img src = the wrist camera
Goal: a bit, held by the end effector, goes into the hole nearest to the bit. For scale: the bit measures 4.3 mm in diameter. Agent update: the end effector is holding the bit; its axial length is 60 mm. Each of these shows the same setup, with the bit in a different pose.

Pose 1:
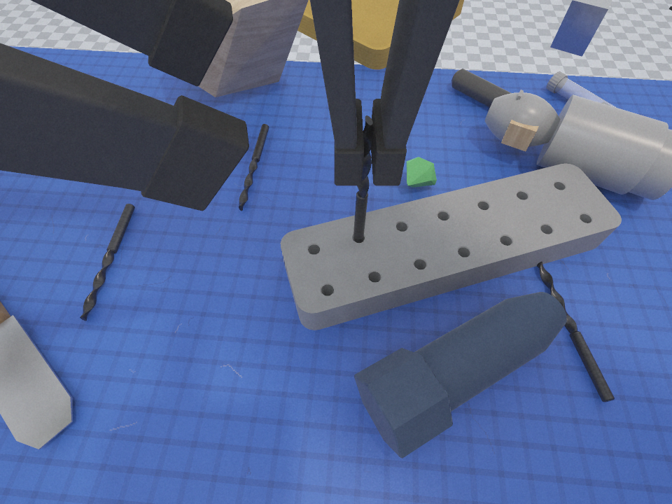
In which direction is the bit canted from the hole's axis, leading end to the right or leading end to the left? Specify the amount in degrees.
0°
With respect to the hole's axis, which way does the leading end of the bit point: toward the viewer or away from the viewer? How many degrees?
0°
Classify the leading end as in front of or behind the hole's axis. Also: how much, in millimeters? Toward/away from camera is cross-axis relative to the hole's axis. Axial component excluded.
In front, 0.2 mm
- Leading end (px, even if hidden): [358, 235]
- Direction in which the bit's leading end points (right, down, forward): [0.00, 0.53, 0.85]

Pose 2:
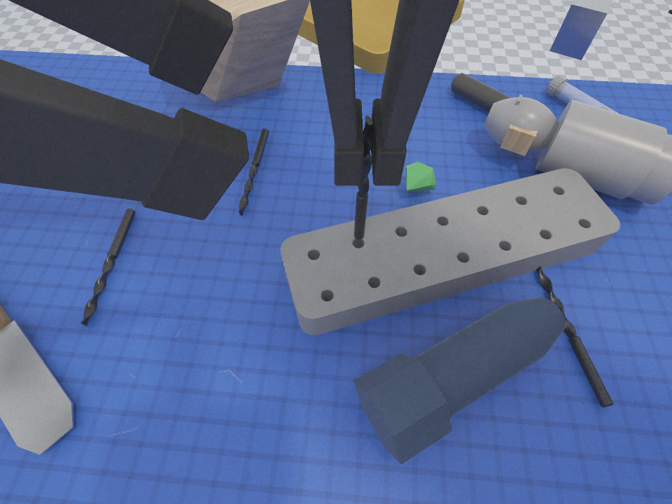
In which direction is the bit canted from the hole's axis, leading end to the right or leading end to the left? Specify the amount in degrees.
0°
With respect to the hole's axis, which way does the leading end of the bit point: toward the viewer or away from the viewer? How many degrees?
0°
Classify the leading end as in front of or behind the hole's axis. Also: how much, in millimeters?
Behind, 1.3 mm
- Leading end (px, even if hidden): [358, 235]
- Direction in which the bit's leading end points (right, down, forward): [0.00, 0.53, 0.85]

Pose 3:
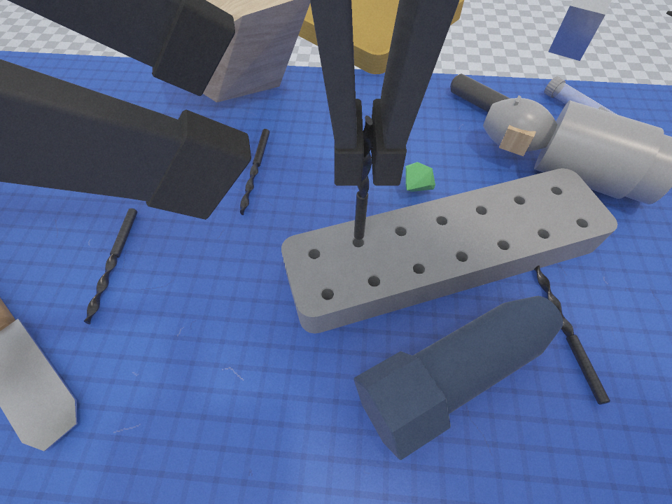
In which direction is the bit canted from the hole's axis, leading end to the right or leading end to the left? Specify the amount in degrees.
0°
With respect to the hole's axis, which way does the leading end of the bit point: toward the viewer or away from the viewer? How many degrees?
0°
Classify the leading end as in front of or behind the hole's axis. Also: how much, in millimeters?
0.0 mm
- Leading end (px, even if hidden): [358, 235]
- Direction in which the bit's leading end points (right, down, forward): [0.00, 0.53, 0.85]

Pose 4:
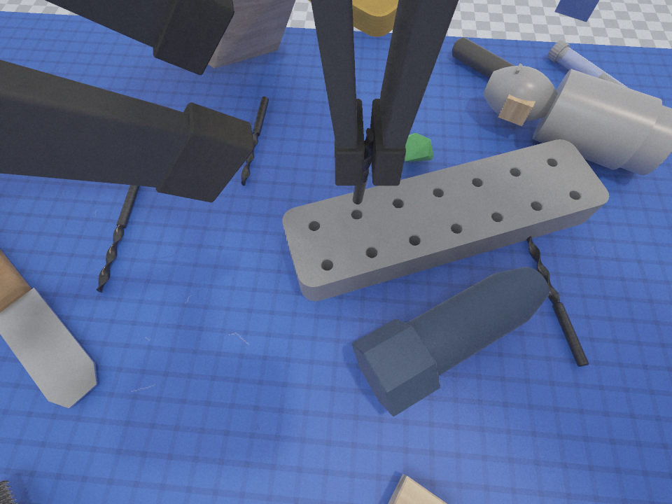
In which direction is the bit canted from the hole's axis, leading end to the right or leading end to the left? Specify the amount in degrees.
Left, 2°
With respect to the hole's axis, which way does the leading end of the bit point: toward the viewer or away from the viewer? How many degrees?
Away, 15°
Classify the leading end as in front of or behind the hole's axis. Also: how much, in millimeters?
Behind, 3.5 mm
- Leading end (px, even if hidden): [357, 199]
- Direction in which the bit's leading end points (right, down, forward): [-0.01, 0.19, 0.98]
